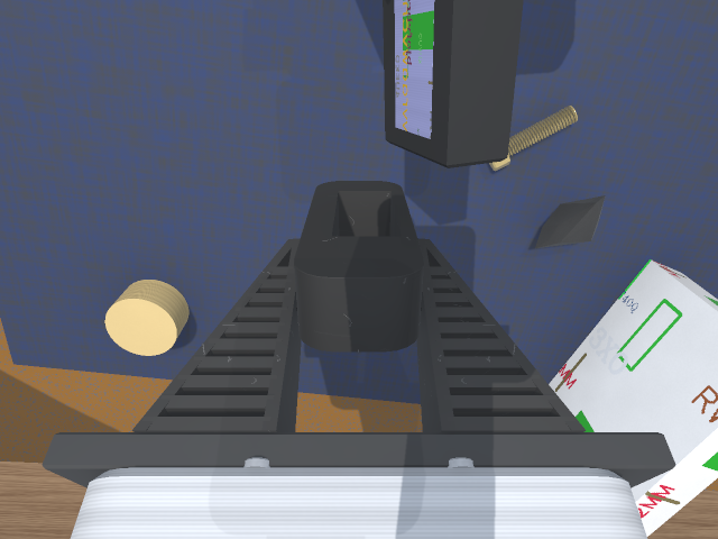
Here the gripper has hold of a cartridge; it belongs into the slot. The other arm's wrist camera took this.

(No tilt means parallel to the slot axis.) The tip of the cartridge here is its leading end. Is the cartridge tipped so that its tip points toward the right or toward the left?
Its tip points toward the right.

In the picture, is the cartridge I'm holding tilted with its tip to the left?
No

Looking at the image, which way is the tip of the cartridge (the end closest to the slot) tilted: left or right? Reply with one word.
right

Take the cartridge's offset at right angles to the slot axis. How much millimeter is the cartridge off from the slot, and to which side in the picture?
17.6 mm to the right

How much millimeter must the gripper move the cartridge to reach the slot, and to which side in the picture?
17.6 mm to the left

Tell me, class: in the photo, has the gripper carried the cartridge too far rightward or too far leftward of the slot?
It has carried it too far rightward.

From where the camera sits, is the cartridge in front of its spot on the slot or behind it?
behind

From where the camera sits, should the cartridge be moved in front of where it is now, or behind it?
in front

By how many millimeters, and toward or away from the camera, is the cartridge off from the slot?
3.0 mm away from the camera.
